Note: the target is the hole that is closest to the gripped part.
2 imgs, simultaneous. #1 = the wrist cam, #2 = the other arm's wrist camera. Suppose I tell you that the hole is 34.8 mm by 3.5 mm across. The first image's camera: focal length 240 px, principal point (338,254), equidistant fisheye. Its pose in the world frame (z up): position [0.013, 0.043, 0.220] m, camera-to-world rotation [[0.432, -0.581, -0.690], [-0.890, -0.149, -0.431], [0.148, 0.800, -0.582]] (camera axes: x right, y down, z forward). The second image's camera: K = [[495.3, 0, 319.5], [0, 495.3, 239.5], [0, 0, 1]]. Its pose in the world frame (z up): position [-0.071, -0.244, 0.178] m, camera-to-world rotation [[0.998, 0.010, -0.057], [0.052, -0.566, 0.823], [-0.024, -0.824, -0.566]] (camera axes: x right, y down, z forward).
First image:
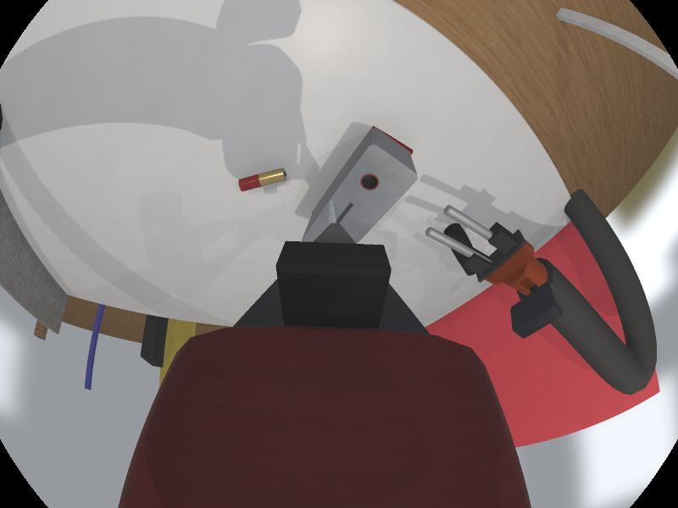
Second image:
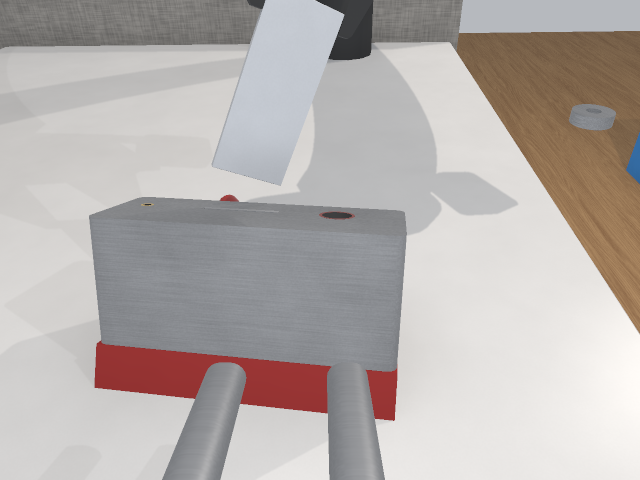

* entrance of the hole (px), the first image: (342,216)
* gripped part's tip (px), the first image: (330,219)
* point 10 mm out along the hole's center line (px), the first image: (340,222)
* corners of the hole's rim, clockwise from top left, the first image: (350,203), (353,204), (334,228), (331,227)
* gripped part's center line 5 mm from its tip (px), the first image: (330,221)
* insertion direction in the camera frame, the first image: [0.14, -0.69, 0.71]
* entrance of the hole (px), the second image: (239,209)
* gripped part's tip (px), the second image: (246,175)
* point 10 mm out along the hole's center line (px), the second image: (239,188)
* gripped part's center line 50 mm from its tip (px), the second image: (283,71)
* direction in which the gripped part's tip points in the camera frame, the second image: [-0.36, 0.88, 0.32]
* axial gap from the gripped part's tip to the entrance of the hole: 14.4 mm
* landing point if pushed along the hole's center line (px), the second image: (247,205)
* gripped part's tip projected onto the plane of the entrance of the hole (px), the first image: (333,210)

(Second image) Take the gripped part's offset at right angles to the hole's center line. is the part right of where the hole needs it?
yes

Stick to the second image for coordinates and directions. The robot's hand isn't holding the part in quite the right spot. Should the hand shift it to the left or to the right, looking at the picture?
It should shift it to the left.

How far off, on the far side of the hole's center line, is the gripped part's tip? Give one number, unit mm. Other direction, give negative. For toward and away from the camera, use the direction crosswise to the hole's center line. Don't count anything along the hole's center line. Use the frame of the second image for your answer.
9.5

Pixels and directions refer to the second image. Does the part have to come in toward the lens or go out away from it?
in

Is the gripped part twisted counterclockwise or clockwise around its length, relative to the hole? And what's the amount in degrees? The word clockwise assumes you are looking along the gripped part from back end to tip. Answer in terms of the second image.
counterclockwise, 30°

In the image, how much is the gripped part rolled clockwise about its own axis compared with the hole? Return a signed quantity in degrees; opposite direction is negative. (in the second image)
-30

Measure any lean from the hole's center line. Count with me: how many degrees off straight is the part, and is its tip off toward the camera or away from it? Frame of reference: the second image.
8 degrees, away from the camera.

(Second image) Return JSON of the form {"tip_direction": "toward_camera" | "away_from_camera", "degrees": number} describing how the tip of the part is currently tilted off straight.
{"tip_direction": "away_from_camera", "degrees": 8}

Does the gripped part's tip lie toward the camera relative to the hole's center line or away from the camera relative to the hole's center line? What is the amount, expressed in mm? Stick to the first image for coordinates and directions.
toward, 3.9 mm
